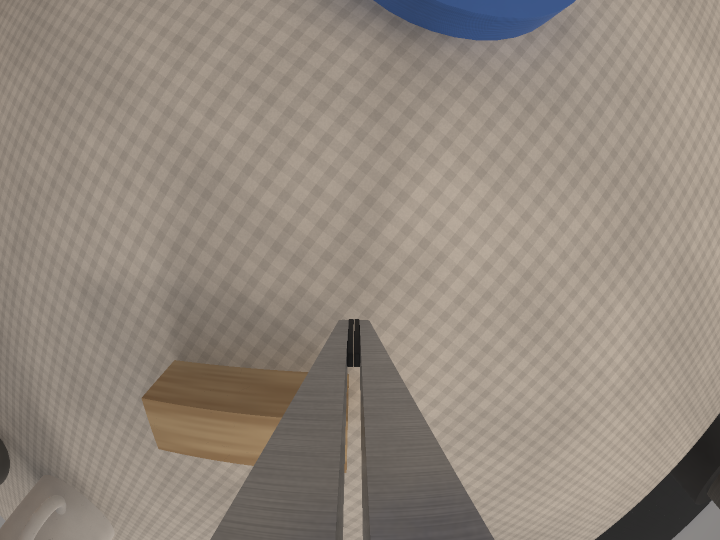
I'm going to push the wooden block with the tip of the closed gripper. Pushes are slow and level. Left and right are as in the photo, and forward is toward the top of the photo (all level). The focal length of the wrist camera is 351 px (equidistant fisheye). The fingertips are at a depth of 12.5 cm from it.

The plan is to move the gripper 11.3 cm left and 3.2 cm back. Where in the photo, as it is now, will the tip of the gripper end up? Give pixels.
(116, 377)

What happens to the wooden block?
It slides along with almost no turn.
